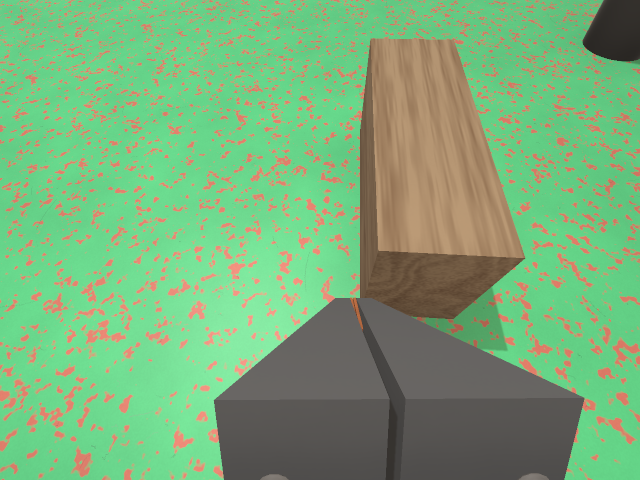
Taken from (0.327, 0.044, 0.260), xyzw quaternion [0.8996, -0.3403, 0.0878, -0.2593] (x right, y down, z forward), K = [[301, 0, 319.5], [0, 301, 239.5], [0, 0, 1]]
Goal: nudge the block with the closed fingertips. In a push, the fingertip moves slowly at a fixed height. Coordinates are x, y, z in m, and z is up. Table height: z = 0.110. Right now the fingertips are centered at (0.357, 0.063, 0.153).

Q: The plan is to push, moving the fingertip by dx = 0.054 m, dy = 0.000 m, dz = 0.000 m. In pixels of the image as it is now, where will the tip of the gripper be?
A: (444, 232)

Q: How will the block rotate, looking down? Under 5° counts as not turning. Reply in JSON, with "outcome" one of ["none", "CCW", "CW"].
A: {"outcome": "CCW"}
